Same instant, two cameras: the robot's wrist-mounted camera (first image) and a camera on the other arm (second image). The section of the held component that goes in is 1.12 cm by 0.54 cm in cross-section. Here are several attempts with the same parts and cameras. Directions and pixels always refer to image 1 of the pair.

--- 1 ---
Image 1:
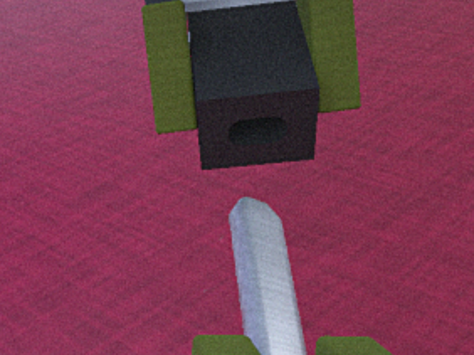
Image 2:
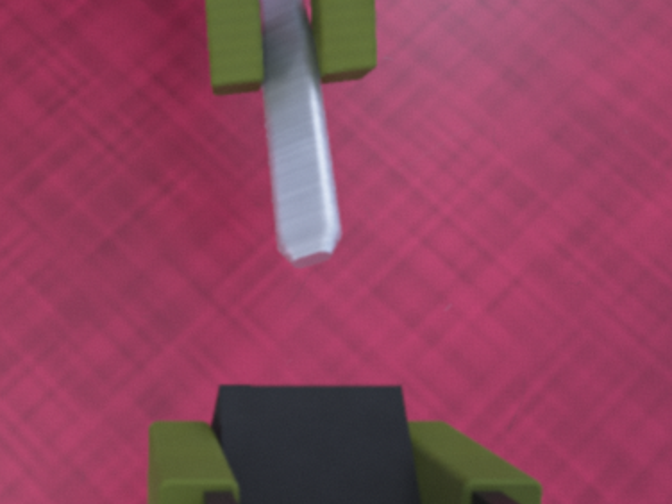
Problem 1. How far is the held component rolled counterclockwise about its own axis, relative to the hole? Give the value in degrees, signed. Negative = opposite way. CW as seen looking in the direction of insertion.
-32
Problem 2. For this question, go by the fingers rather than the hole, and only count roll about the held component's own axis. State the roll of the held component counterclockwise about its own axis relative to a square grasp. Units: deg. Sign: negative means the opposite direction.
-23
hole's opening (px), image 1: x=257, y=131
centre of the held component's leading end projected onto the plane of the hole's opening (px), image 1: x=239, y=120
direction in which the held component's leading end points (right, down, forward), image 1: [0.00, -0.75, 0.66]

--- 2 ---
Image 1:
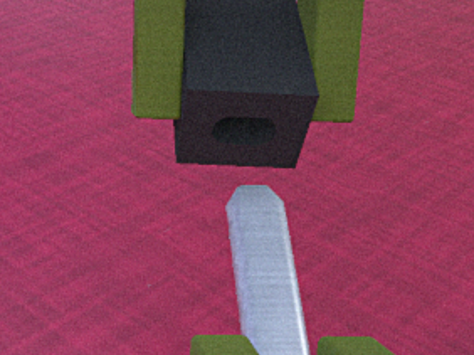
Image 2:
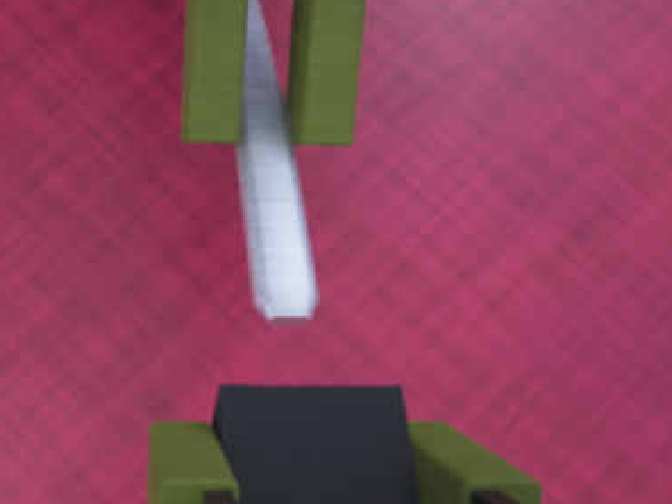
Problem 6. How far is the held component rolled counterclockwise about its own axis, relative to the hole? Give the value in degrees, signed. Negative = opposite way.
2
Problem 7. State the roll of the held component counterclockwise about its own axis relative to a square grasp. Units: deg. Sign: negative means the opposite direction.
0
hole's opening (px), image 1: x=244, y=131
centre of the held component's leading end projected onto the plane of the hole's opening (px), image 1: x=244, y=131
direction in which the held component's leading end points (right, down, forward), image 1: [-0.01, -0.81, 0.58]

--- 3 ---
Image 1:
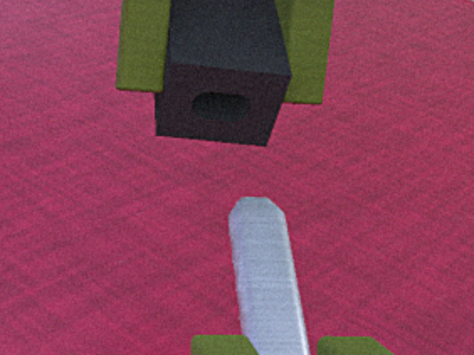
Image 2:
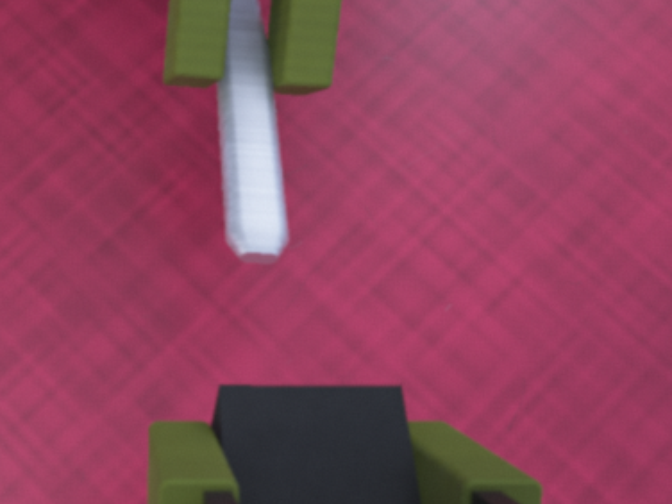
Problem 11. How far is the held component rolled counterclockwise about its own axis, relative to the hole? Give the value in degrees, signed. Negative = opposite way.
6
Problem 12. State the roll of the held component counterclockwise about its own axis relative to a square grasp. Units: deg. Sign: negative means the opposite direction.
0
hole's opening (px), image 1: x=221, y=106
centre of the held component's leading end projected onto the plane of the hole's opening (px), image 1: x=239, y=108
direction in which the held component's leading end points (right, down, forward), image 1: [0.01, -0.76, 0.65]
